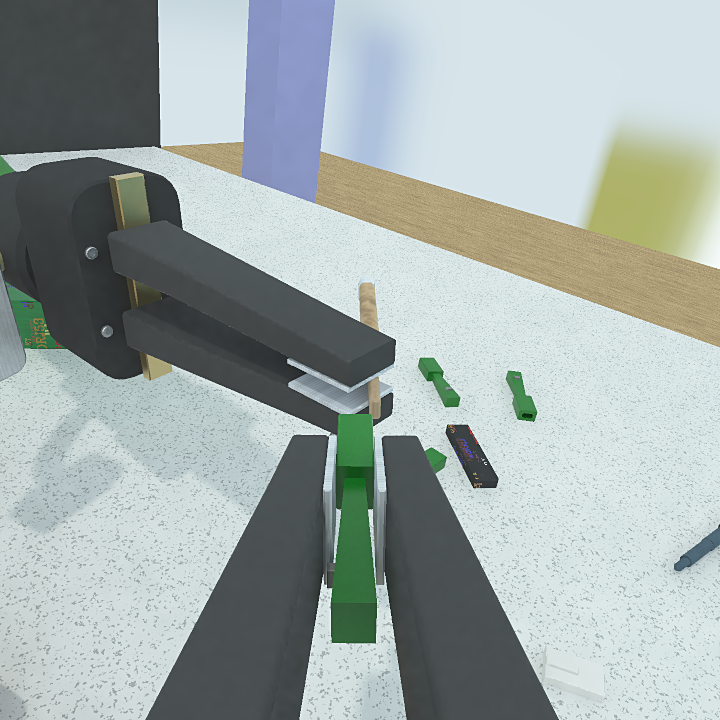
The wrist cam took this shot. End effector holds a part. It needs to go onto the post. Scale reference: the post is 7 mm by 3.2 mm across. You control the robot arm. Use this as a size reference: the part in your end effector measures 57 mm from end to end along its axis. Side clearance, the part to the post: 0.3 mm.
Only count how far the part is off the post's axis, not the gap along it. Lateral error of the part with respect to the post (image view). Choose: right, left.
Left

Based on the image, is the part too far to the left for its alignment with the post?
Yes

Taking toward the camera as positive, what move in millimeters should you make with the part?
-6 mm
